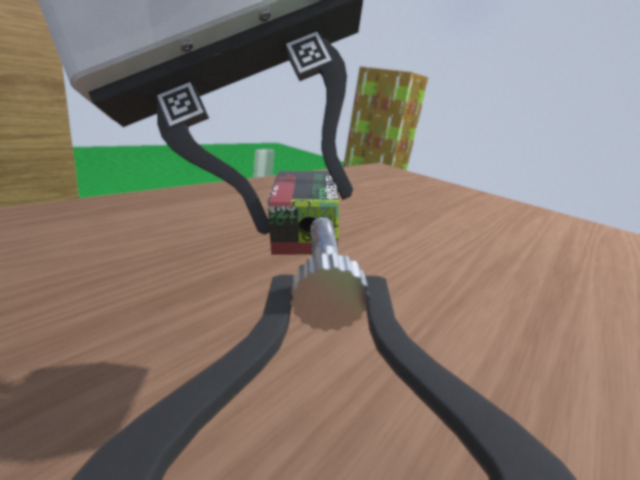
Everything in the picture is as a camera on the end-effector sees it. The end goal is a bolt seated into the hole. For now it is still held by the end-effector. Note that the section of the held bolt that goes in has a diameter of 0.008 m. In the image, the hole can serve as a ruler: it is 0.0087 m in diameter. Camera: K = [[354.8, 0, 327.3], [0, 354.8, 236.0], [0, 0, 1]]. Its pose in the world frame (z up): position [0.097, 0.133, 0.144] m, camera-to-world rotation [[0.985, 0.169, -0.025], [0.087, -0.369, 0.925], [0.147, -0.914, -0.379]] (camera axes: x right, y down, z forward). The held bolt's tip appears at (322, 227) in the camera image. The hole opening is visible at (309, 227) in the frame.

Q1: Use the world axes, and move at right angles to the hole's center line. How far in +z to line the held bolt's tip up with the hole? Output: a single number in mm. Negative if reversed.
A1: -6.0

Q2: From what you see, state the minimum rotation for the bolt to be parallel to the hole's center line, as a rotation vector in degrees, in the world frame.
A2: [0, 0, -2]

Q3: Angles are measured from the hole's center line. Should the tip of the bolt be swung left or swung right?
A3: It should be swung right.

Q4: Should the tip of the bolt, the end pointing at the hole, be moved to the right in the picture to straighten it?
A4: Yes

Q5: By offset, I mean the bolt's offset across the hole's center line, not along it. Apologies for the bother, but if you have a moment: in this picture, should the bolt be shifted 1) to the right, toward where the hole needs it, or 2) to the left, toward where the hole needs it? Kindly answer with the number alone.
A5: 2

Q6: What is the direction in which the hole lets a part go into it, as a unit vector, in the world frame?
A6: [-0.12, 0.99, 0.07]

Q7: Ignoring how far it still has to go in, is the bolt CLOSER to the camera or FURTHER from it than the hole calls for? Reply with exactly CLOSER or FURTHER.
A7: CLOSER

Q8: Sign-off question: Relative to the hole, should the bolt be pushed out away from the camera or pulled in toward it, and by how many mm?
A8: Out away from the camera, 5.5 mm

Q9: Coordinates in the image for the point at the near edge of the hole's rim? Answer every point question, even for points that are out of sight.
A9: (309, 216)

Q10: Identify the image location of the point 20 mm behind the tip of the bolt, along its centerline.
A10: (325, 257)

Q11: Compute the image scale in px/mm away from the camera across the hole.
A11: 2.4

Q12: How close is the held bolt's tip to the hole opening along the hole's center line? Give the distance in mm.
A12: 11.8 mm

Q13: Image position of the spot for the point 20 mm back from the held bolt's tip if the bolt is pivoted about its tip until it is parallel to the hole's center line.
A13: (322, 257)

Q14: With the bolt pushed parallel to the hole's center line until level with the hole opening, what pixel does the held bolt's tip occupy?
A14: (322, 214)
